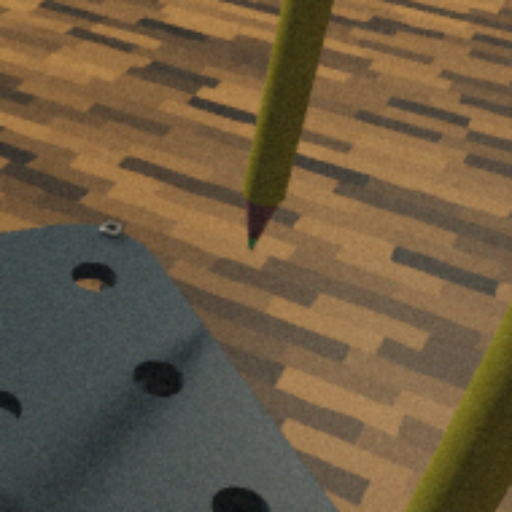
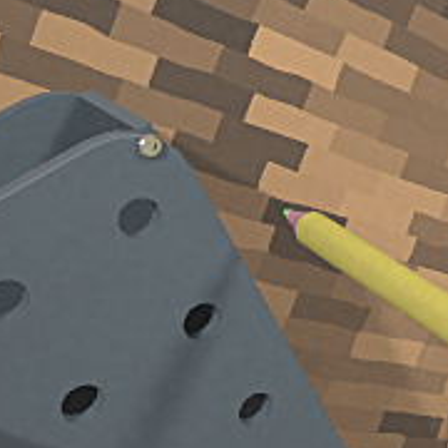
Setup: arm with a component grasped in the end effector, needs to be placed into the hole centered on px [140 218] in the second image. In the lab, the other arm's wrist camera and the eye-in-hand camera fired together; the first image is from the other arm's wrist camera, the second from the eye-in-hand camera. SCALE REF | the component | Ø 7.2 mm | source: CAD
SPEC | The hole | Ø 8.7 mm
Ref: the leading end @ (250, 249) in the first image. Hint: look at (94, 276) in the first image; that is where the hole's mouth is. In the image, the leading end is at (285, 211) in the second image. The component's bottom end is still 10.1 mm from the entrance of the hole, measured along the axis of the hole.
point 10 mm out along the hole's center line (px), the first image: (101, 232)
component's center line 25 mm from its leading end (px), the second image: (344, 250)
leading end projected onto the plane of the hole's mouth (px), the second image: (262, 198)
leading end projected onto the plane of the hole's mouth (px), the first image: (238, 293)
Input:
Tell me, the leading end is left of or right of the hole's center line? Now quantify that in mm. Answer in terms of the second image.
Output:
26 mm right
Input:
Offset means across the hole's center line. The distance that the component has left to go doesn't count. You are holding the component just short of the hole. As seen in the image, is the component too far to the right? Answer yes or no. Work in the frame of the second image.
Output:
Yes
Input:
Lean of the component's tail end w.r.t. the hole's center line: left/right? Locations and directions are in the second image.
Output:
left
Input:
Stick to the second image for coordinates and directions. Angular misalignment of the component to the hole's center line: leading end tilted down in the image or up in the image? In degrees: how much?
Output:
0°
